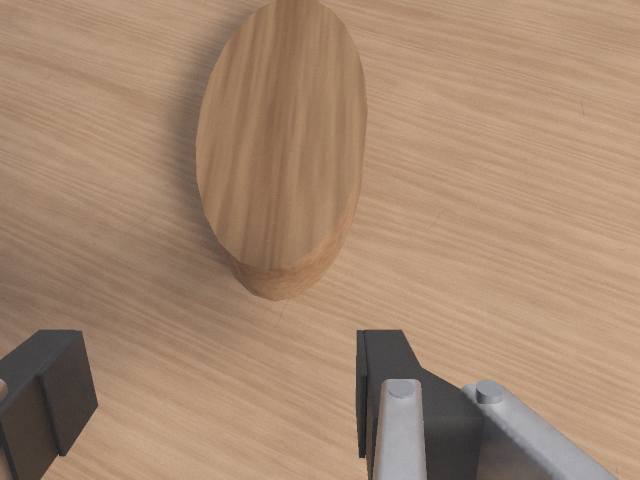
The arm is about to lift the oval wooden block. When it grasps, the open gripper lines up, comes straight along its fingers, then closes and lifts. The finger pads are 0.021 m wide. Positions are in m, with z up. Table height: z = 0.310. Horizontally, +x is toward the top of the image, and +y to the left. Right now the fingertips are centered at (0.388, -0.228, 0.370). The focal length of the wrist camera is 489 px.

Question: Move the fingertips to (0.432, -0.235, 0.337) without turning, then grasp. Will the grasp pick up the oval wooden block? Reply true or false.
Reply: false

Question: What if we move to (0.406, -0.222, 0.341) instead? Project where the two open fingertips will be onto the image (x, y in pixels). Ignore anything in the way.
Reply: (128, 332) and (331, 332)

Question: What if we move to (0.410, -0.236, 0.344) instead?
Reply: (173, 316) and (377, 316)
